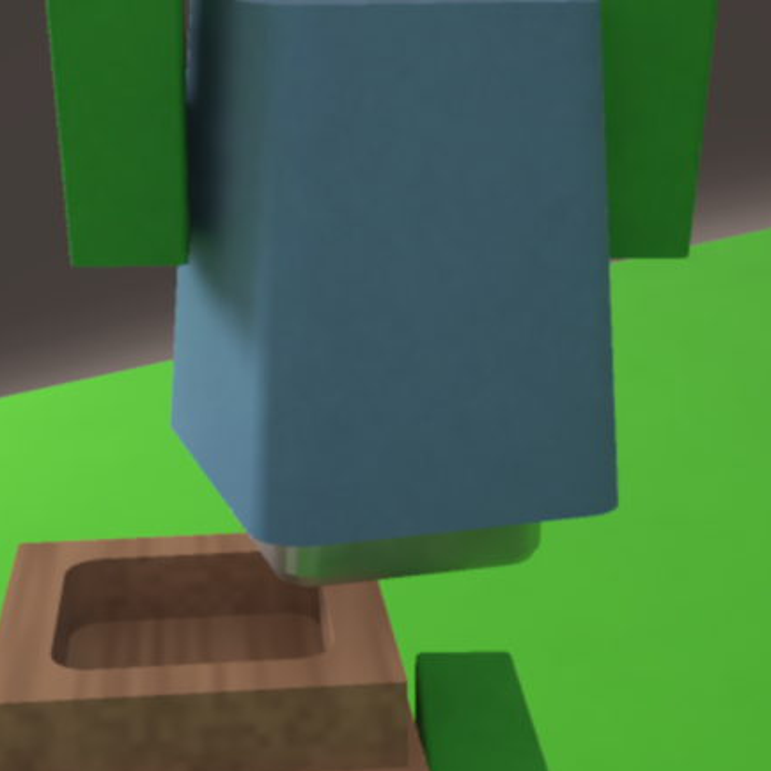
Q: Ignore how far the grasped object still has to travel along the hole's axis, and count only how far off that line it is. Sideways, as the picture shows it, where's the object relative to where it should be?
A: Too far right
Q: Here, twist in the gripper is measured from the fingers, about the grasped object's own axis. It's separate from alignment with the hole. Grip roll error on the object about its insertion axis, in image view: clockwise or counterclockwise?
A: counterclockwise
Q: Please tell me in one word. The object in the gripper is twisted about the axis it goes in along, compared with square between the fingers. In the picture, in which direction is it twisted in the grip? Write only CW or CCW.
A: CCW
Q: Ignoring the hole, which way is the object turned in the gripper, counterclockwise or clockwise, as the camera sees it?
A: It's turned counterclockwise in the gripper.
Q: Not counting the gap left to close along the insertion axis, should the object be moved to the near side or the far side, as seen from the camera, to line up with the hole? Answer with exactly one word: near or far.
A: near
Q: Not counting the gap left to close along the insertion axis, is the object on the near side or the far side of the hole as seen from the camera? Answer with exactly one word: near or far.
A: far
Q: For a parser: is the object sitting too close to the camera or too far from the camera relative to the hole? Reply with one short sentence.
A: It is too far from the camera.
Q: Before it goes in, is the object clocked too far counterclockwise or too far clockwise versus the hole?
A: counterclockwise
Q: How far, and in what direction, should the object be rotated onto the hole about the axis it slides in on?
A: 11.7 degrees clockwise
